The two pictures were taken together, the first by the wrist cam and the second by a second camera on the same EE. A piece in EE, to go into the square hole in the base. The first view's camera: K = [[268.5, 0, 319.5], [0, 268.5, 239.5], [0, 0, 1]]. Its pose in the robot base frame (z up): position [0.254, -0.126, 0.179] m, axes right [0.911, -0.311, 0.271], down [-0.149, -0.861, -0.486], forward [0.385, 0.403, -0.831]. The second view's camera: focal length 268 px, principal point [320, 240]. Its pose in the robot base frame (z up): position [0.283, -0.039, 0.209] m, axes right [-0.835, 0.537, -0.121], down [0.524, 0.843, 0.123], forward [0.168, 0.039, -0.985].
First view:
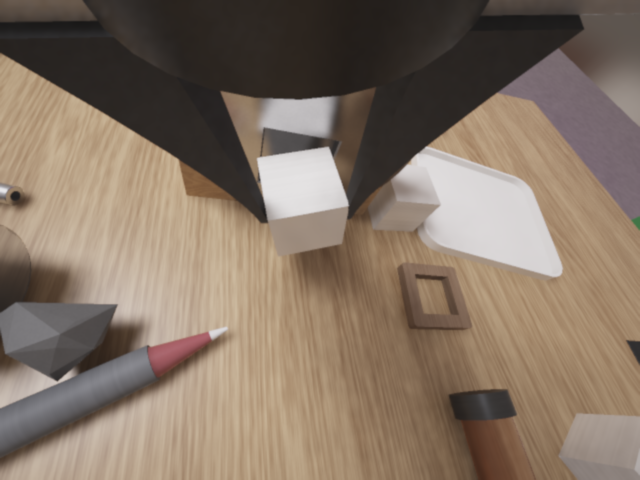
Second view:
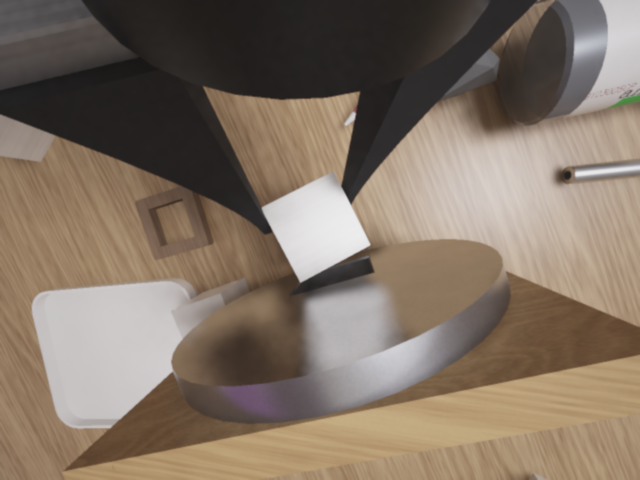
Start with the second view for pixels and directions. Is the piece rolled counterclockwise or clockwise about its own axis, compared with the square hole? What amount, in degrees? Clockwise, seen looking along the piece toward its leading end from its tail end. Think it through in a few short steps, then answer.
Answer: Across its leading end, its midline runs from [298, 275] to [359, 243]
Matched to the square hole, that would run from [299, 273] to [361, 244]
So it's rolled about 15° counterclockwise
=> counterclockwise, 15°

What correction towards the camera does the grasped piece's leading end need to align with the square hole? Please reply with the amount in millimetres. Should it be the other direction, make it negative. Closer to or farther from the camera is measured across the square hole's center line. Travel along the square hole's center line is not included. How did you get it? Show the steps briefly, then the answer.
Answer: The second view: leading end at [329, 259], square hole at [333, 273]
The first view: leading end at [295, 177], square hole at [296, 163]
Let g be the gap along the axis, d the offset away from the second view's camera, and s the offset to the right in the second view
s ≈ 0.4 mm
In the second view it looks 8.7 mm out along the axis: 0.98 g + 0.21 d = 8.7
In the first view it looks 8.2 mm out along the axis: 0.7 g + 0.71 d - 0.06 s = 8.2
Solving: g = 8.1 mm, d = 3.6 mm
=> 3.6
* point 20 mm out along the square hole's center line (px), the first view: [297, 188]
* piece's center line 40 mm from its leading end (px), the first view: [309, 231]
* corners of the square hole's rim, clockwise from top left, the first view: [265, 128], [339, 142], [319, 189], [258, 181]
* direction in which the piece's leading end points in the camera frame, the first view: [-0.23, -0.86, 0.46]
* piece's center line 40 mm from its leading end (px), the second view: [297, 197]
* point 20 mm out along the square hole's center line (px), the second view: [322, 240]
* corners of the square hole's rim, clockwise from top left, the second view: [305, 274], [367, 256], [372, 272], [290, 295]
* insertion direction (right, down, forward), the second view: [0.31, 0.95, 0.08]
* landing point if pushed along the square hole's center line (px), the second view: [333, 272]
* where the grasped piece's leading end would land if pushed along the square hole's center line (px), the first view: [295, 167]

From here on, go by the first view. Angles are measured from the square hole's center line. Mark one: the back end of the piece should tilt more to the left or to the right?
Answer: left

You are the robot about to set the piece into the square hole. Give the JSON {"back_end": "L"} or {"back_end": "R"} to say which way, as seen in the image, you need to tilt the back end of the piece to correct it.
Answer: {"back_end": "L"}
